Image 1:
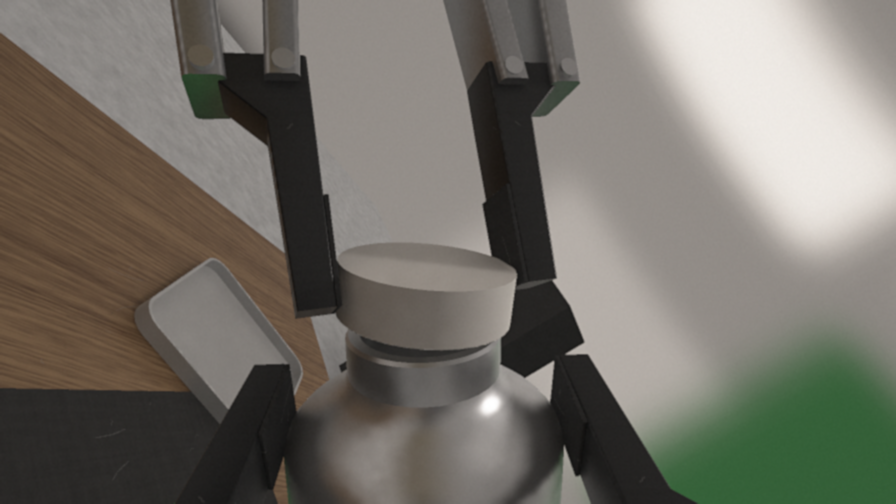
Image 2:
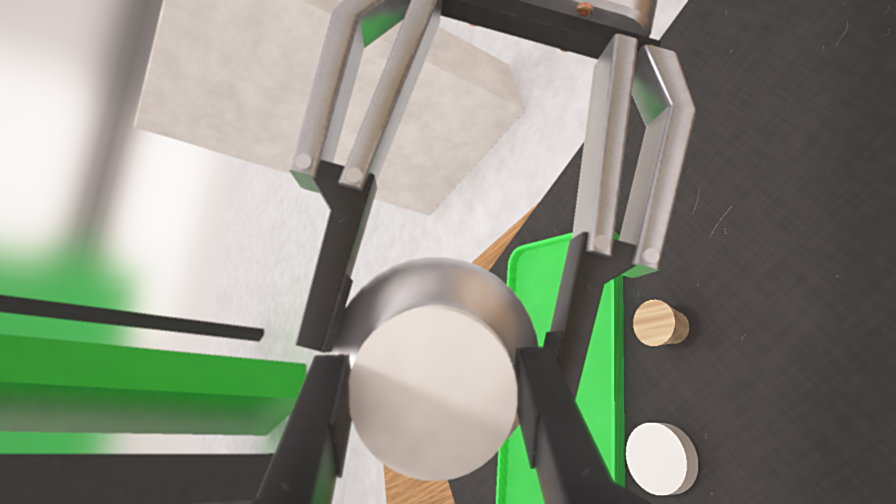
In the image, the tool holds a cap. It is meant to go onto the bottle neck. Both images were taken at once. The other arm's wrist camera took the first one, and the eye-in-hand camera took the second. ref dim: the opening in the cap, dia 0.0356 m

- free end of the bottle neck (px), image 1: (423, 328)
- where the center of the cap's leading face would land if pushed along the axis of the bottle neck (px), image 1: (423, 328)
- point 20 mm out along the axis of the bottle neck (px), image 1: (421, 242)
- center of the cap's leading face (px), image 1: (423, 313)
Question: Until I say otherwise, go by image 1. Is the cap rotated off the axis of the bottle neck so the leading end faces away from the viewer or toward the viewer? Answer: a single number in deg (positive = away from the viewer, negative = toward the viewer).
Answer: -1.1
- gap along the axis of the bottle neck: 4 mm
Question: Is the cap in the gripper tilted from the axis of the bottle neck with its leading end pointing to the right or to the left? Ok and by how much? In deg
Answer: left, 6.2°
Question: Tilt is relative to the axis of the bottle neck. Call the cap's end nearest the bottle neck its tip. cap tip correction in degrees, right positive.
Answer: 6.2
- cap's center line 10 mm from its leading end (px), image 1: (427, 271)
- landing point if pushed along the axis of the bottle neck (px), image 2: (436, 380)
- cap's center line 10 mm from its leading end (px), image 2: (432, 392)
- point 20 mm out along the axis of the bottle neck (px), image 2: (438, 398)
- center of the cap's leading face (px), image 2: (436, 383)
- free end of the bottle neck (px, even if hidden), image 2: (436, 379)
